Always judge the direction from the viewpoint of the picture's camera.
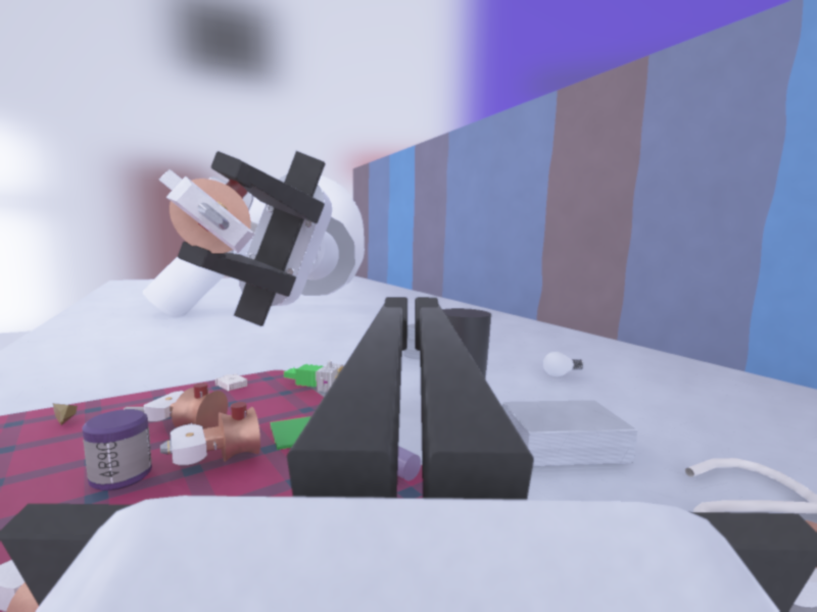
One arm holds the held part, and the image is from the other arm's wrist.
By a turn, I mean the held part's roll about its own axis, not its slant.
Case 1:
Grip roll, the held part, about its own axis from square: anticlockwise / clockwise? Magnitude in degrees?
19.2° clockwise

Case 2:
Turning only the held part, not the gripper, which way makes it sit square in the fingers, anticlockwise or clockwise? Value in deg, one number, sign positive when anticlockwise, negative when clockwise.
19.2

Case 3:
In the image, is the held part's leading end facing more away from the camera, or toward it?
toward
